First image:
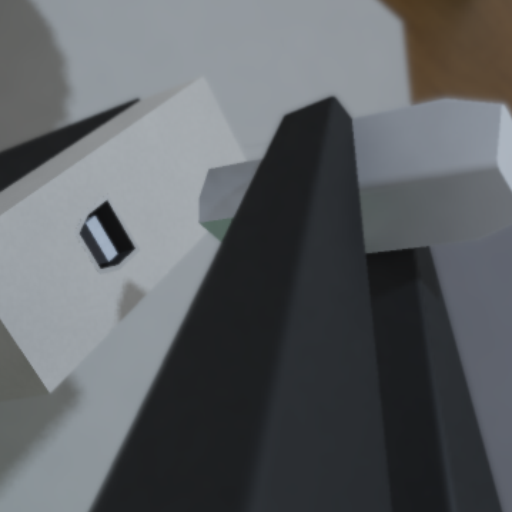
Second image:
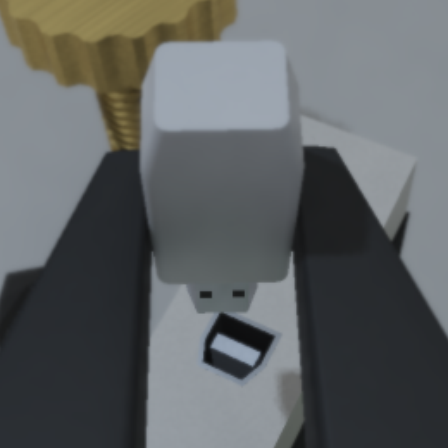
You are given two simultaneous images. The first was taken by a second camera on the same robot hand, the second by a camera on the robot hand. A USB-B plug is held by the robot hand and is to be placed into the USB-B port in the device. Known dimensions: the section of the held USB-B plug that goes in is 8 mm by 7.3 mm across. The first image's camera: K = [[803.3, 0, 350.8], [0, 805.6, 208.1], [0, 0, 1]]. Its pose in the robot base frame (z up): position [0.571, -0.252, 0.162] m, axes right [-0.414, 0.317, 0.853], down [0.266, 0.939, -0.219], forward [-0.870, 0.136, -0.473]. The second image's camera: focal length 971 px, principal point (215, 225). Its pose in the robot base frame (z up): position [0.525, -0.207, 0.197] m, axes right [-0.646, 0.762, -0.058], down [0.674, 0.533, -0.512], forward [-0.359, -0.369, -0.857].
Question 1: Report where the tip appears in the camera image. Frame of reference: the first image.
(218, 210)

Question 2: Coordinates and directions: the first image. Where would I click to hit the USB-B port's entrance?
(106, 237)

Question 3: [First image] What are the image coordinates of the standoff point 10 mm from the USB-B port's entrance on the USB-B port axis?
(158, 222)

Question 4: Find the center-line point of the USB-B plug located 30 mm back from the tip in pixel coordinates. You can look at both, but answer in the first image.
(434, 174)

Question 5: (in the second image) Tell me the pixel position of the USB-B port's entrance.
(235, 347)

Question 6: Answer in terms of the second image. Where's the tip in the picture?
(221, 283)

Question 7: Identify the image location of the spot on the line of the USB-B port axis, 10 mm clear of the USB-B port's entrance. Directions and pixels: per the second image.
(231, 314)

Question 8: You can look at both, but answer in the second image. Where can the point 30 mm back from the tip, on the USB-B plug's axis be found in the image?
(221, 146)

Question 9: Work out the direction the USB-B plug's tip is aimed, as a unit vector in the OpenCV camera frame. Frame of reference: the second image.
[0.01, 0.45, 0.89]

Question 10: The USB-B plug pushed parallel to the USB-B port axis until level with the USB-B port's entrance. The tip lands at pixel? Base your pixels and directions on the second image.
(230, 357)

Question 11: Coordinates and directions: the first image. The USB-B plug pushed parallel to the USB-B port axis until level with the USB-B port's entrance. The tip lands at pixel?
(99, 244)

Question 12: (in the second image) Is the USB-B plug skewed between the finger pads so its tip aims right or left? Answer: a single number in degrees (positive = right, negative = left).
0

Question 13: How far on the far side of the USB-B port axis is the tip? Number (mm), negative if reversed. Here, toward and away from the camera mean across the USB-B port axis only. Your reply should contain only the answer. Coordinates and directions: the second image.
-1

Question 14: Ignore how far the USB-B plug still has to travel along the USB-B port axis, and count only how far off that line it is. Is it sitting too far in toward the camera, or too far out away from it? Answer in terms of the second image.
Too far in toward the camera

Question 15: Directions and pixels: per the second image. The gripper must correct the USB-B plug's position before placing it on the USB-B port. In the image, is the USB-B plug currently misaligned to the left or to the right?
To the left

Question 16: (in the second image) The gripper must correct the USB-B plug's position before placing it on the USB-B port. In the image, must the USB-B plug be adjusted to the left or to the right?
To the right

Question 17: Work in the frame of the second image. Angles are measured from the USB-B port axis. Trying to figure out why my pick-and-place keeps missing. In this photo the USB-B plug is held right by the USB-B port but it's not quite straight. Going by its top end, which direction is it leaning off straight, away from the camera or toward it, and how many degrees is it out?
Toward the camera, 4°

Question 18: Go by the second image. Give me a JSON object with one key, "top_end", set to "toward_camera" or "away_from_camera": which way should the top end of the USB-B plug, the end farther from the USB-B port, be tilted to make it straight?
{"top_end": "away_from_camera"}

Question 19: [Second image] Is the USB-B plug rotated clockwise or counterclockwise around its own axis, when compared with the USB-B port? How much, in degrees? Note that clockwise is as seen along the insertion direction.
Counterclockwise, 28 degrees

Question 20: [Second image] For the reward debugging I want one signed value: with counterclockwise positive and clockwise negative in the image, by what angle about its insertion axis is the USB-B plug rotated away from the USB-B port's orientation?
28°

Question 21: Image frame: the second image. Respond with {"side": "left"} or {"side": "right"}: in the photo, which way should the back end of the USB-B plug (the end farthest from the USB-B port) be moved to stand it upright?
{"side": "left"}

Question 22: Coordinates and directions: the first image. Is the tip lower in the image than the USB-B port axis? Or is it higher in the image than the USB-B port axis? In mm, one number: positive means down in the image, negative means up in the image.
1

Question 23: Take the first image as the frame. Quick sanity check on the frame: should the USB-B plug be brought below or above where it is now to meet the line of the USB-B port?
Above
